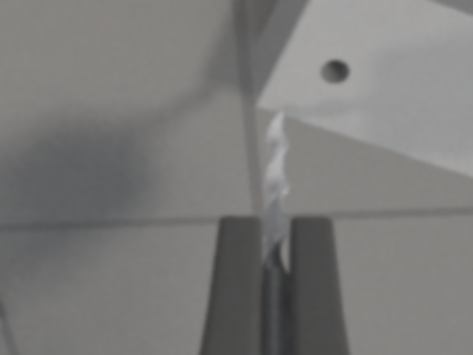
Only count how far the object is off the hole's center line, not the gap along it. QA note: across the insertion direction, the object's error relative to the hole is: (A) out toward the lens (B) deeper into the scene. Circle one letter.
B
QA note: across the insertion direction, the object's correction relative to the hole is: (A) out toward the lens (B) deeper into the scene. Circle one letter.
A
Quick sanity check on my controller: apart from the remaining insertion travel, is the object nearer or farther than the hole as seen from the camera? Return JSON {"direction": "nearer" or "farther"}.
{"direction": "farther"}
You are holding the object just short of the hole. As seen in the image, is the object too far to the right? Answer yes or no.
No
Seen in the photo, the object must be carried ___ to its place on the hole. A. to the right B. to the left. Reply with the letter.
A
